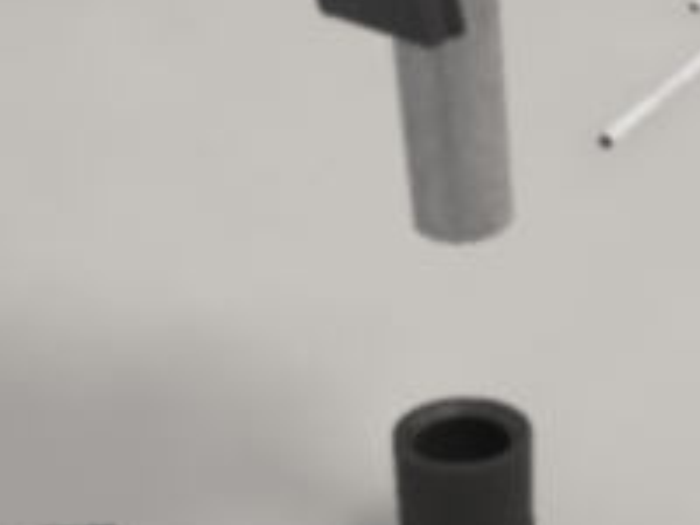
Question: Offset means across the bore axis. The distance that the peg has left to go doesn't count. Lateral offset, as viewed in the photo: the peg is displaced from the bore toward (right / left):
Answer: Right

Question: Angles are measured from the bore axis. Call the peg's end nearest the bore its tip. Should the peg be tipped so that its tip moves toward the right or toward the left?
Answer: Its tip should move toward the left.

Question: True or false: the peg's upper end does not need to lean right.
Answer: false

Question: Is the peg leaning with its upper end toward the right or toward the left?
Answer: Its upper end is leaning toward the left.

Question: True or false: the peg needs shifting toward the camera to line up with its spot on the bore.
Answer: False
